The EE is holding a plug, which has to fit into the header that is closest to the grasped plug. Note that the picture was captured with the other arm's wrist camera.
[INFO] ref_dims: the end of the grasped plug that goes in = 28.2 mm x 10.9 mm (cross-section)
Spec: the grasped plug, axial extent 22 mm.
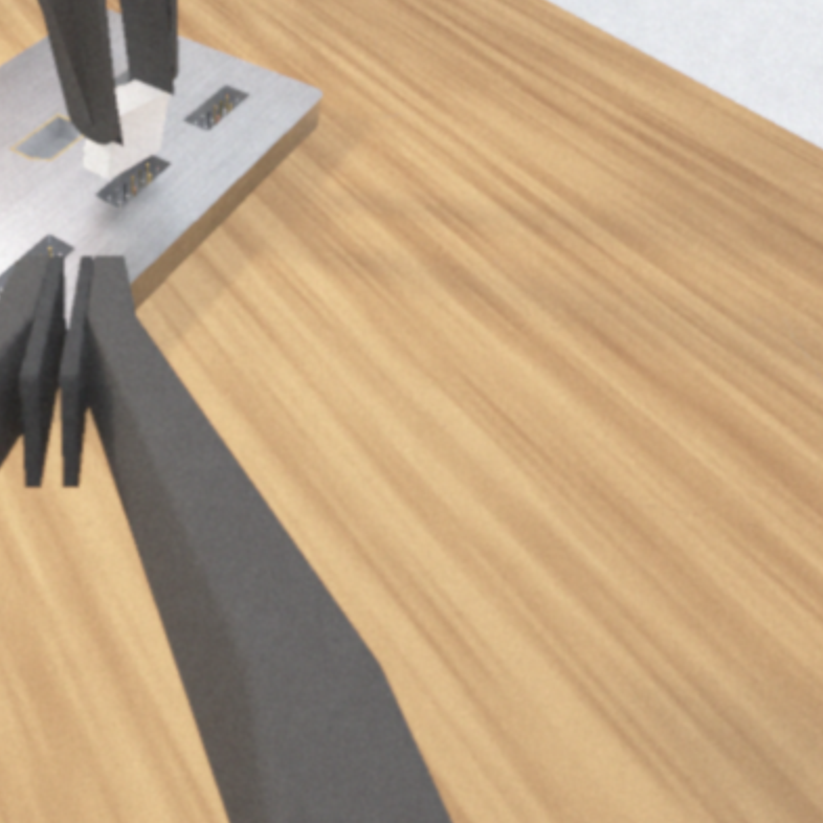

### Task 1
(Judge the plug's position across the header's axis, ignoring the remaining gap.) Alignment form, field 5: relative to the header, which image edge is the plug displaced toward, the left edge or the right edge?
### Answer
Left edge
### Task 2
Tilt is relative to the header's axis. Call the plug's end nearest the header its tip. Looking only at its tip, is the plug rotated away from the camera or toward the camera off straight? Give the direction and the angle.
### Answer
Toward the camera, 8.7°
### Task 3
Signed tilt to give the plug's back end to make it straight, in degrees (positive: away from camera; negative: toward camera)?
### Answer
-8.7°
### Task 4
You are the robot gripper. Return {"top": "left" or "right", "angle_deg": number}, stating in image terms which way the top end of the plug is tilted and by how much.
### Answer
{"top": "right", "angle_deg": 7.7}
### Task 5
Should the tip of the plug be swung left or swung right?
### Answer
It should be swung right.
